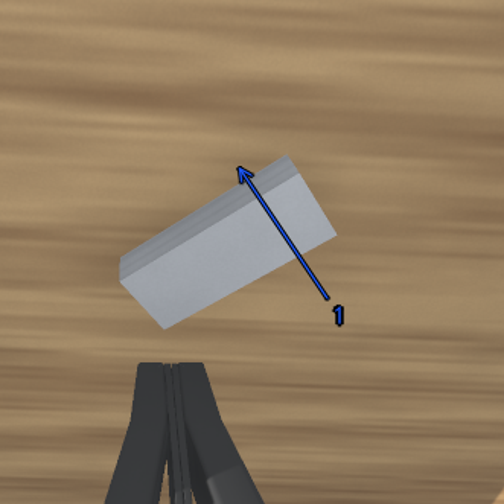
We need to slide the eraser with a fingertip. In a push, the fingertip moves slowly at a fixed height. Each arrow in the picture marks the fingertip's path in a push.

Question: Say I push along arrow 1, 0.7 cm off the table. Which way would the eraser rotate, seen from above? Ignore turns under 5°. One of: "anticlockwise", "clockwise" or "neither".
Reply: anticlockwise
